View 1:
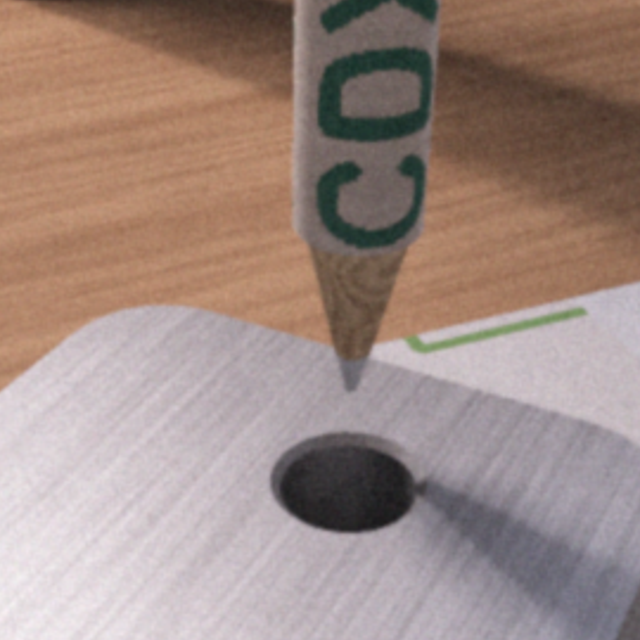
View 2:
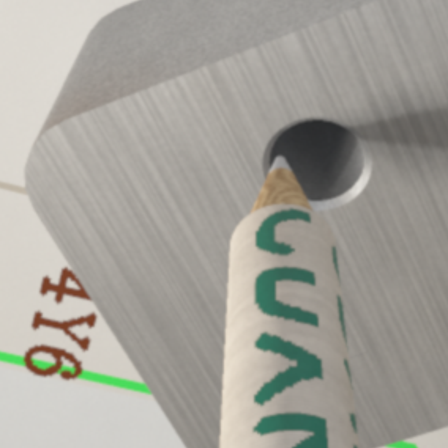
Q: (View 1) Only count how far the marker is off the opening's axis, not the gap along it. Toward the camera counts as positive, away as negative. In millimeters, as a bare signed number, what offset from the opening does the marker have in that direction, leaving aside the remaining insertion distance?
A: -7.0

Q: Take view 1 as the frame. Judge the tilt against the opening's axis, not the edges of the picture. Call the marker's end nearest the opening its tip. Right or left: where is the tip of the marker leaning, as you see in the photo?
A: left

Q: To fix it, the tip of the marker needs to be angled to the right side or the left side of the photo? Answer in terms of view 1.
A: It needs to be angled to the right side.

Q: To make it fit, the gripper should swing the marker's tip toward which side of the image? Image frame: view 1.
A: Right
